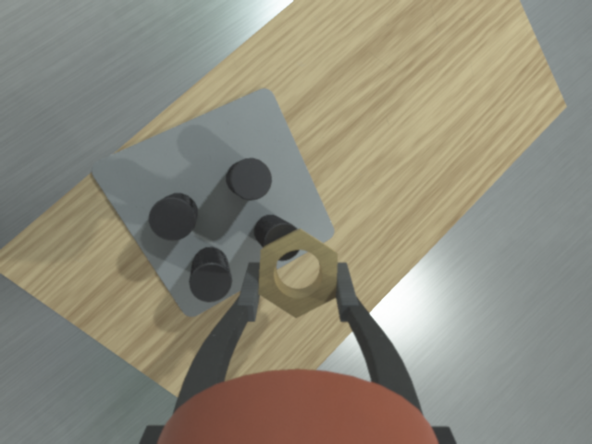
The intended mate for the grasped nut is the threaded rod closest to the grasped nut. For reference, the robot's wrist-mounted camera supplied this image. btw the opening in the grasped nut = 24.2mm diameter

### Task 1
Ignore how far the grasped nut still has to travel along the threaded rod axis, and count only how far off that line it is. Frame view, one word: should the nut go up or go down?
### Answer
up
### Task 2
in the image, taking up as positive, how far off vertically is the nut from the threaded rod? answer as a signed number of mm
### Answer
-12.4 mm
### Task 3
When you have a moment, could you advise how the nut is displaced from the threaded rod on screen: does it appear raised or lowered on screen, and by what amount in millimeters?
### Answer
Lowered, 12.4 mm
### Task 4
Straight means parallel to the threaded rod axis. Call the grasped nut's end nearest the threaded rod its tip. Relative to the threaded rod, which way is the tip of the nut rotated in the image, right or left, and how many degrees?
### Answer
Right, 16.6 degrees
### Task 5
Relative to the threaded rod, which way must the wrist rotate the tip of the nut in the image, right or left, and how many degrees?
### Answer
Left, 16.6 degrees
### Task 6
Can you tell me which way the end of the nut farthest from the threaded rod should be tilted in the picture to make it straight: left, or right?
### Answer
Right
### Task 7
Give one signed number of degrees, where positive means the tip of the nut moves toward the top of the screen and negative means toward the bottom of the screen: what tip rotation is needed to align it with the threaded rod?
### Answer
8.0
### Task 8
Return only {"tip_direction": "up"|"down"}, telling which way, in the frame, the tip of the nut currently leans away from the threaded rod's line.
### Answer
{"tip_direction": "down"}
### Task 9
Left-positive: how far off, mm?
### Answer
-5.6 mm
